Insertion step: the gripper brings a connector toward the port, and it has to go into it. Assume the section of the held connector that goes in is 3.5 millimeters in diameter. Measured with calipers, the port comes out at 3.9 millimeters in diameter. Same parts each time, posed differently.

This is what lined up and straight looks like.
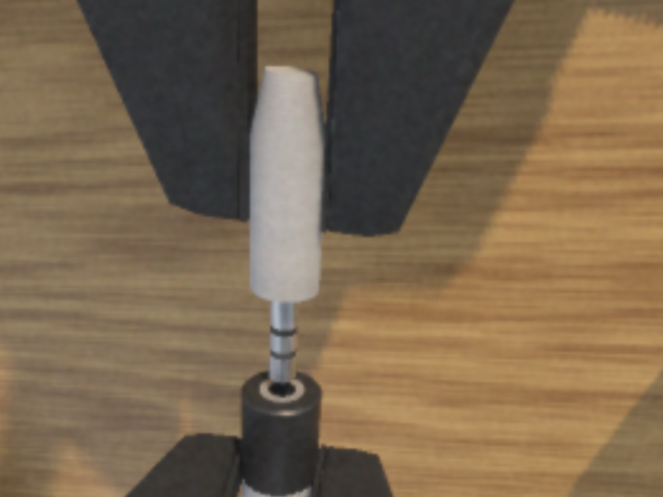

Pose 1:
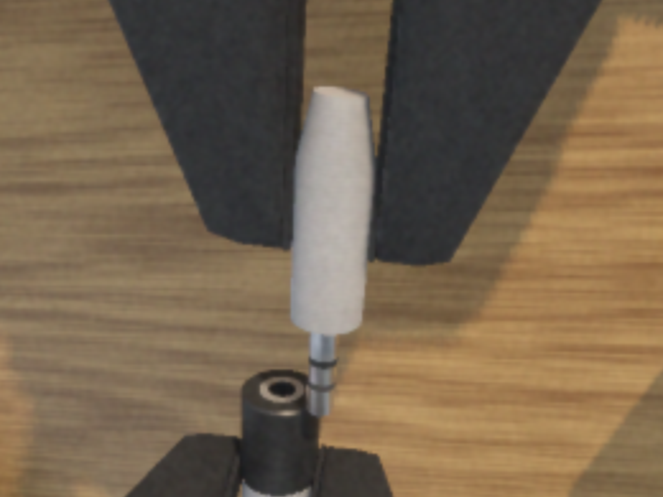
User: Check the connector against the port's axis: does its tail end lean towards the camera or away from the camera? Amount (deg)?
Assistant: 0.0 deg

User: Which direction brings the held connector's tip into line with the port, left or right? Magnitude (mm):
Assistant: 5 mm left

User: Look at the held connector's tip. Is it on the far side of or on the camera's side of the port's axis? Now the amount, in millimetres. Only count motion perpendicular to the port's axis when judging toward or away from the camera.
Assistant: 6 mm to the camera's side

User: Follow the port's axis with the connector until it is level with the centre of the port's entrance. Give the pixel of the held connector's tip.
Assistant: x=319, y=418
